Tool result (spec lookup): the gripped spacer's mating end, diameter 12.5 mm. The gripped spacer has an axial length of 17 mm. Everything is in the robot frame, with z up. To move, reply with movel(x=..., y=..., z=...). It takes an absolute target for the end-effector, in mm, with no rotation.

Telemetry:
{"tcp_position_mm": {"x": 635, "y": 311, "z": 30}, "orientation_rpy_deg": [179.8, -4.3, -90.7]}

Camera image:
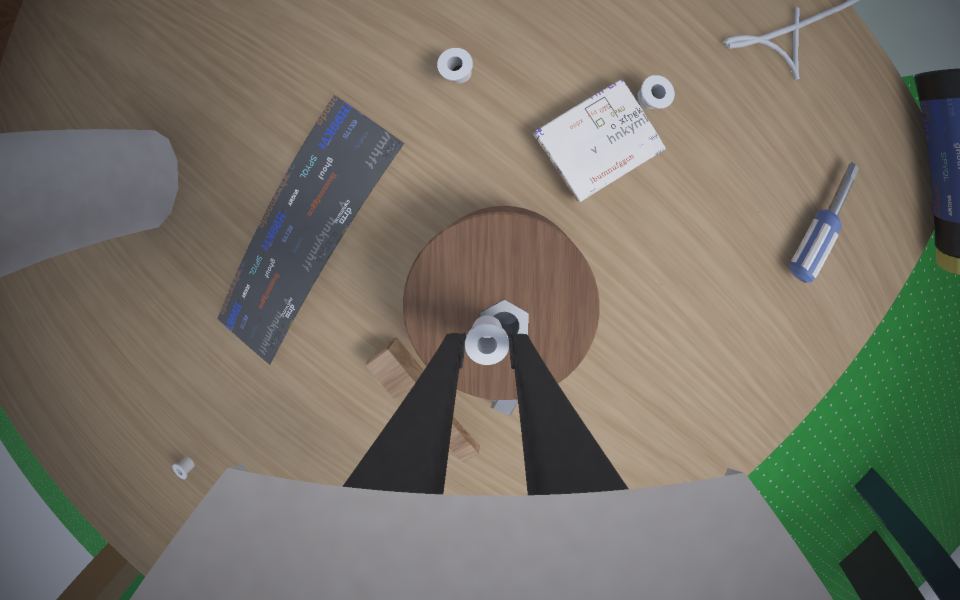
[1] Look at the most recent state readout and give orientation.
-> [179.8, -4.3, -90.7]
